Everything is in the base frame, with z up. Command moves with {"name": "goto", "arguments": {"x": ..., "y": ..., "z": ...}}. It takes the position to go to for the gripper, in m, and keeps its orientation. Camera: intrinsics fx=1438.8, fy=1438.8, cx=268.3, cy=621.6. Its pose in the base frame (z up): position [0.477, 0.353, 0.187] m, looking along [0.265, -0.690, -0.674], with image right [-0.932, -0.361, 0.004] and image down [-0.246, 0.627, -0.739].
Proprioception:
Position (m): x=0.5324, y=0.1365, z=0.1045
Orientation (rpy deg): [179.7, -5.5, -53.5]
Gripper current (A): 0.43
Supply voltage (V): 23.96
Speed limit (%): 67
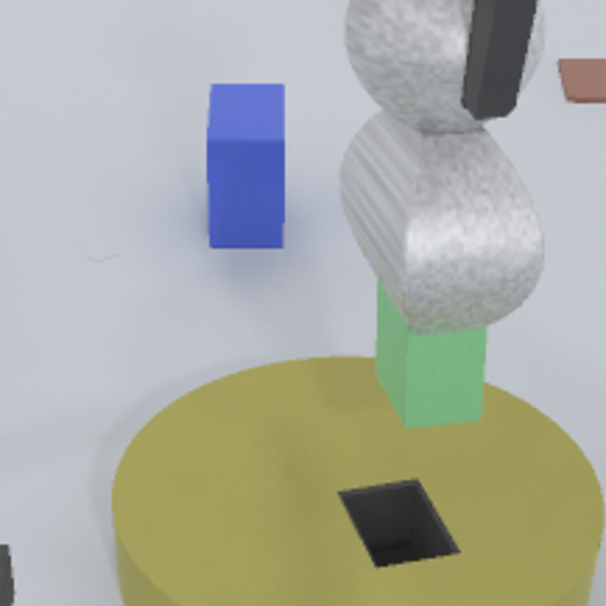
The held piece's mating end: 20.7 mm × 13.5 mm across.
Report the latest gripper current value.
0.43 A
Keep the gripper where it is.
{"name": "goto", "arguments": {"x": 0.5324, "y": 0.1365, "z": 0.1045}}
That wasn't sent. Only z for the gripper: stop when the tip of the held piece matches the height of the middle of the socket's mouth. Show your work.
Now at x=0.5324, y=0.1365, z=0.1045
Move by x=0.0000, y=0.0000, z=-0.0269
x: 0.5324 + 0.0000 = 0.5324
y: 0.1365 + 0.0000 = 0.1365
z: 0.1045 - 0.0269 = 0.0776
So: {"name": "goto", "arguments": {"x": 0.5324, "y": 0.1365, "z": 0.0776}}
